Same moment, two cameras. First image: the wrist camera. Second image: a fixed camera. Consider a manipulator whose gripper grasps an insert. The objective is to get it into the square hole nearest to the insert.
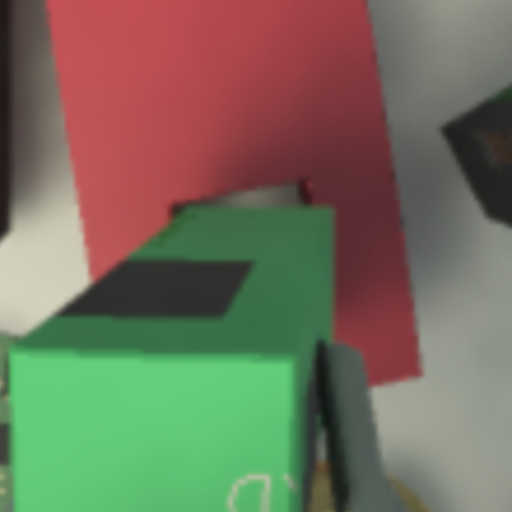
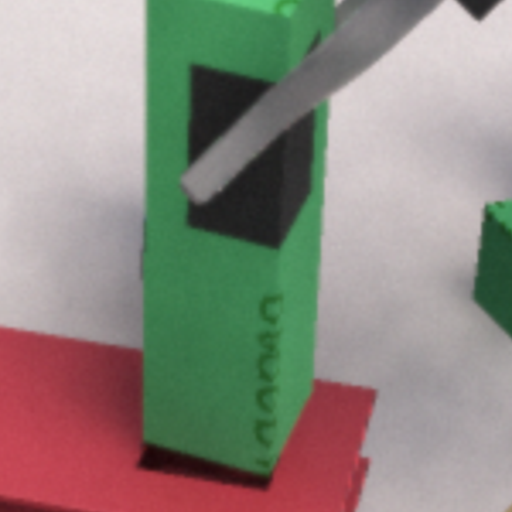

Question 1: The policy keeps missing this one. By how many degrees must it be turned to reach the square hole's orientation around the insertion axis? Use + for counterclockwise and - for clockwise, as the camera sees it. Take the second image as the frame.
8°

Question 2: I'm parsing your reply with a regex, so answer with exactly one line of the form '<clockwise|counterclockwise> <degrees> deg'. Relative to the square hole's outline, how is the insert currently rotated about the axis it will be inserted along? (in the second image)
clockwise 8 deg

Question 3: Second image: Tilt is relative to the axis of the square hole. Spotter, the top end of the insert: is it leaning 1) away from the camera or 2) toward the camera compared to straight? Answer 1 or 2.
2

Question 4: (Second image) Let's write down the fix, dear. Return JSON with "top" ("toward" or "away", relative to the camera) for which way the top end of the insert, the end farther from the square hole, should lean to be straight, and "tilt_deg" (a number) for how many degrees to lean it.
{"top": "away", "tilt_deg": 11}

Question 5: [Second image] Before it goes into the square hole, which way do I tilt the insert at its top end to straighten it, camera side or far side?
Far side

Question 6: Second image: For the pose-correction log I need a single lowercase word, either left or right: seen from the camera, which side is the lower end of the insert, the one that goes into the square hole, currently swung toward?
right

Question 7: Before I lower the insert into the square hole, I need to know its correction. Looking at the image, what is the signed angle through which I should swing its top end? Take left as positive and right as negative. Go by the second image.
-2°

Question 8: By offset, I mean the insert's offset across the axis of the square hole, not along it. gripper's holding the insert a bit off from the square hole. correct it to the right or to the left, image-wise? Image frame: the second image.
to the left

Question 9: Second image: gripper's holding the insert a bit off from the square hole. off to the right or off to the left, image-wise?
to the right

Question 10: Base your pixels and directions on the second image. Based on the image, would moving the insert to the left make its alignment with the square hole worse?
No
